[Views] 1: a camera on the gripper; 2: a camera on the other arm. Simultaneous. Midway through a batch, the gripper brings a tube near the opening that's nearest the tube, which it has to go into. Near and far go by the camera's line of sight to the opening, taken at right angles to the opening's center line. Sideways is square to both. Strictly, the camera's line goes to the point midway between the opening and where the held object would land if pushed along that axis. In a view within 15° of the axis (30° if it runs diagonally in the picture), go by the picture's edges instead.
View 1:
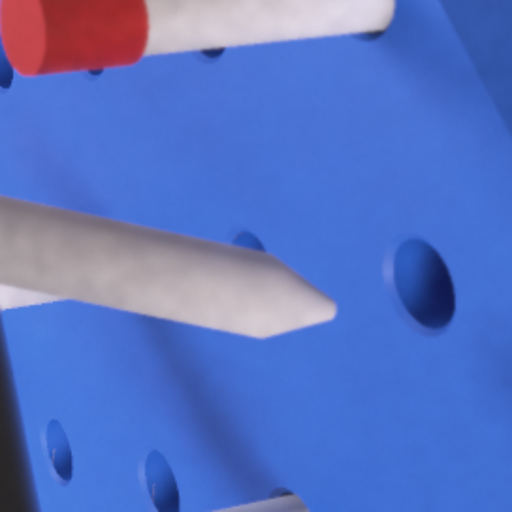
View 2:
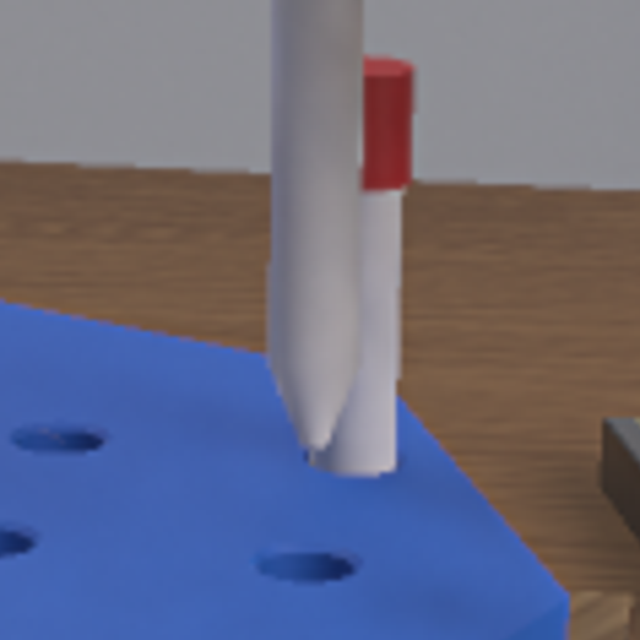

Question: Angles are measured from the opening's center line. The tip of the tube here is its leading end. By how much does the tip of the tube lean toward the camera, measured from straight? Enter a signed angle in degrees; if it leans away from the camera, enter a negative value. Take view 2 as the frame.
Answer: 18°

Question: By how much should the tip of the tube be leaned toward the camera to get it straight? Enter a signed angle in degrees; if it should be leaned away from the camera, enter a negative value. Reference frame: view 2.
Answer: -18°

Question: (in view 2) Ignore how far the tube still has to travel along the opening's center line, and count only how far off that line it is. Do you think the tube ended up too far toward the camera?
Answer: Yes

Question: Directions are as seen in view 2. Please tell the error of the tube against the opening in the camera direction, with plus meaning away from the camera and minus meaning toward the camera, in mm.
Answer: -0.9 mm

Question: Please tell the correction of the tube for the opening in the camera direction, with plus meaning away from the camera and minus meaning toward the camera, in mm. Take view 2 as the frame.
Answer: +0.9 mm
